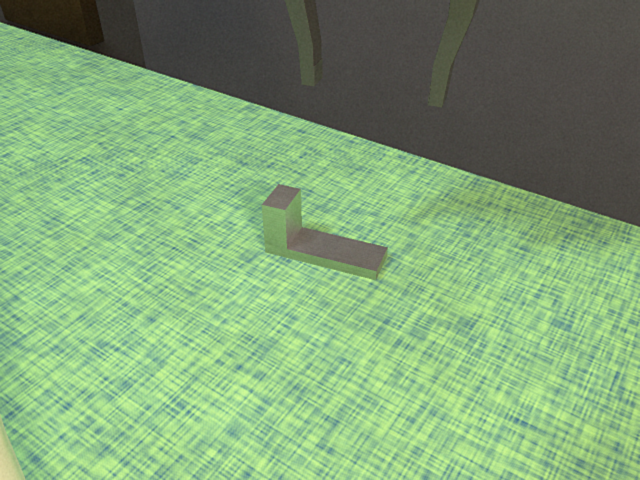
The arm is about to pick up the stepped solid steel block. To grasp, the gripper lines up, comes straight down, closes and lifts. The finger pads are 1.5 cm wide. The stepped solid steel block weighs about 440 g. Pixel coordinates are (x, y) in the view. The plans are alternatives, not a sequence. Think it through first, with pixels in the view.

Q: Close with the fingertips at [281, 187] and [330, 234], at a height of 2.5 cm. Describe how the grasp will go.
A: Way in: clear.
The fingers overlap it by 2.4 cm from their tips.
They meet a corner or a slope.
That's too steep for friction to hold.
Answer: It slips out as the fingers close.

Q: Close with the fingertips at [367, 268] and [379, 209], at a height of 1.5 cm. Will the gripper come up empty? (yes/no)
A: Way in: clear.
Between the pads: nothing. They close 0.6 cm short of it.
Answer: yes

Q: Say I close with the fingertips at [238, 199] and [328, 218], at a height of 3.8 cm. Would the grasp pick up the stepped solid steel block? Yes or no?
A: Way in: clear.
The fingers overlap it by 1.1 cm from their tips.
Width at the pads: 2.0 cm
Once gripped, the pads press on it head-on.
Weight: about 440 g
Center of mass: [306, 234], 2.1 cm horizontally from the middle of where it's gripped
The pads can hold that.
Answer: Yes

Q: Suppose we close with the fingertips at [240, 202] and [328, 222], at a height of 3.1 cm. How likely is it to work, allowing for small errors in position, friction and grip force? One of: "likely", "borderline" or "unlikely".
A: Way in: clear.
The fingers overlap it by 1.8 cm from their tips.
Width at the pads: 2.0 cm
Once gripped, the pads press on it head-on.
Weight: about 440 g
Center of mass: [306, 234], 2.1 cm horizontally from the middle of where it's gripped
The pads can hold that.
Answer: likely

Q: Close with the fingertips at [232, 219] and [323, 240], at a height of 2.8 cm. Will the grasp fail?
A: Way in: clear.
The fingers overlap it by 2.1 cm from their tips.
Width at the pads: 2.0 cm
Once gripped, the pads press on it head-on.
Weight: about 440 g
Center of mass: [306, 234], 2.6 cm horizontally from the middle of where it's gripped
The pads can hold that.
Answer: No.

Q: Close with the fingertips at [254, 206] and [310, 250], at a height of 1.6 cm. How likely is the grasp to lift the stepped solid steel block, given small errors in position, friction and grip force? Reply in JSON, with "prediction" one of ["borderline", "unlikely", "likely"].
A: Way in: clear.
The fingers overlap it by 3.4 cm from their tips.
Width at the pads: 3.0 cm
Once gripped, the pads press on it head-on.
Weight: about 440 g
Center of mass: [306, 234], 2.1 cm horizontally from the middle of where it's gripped
The pads can hold that.
Answer: {"prediction": "likely"}
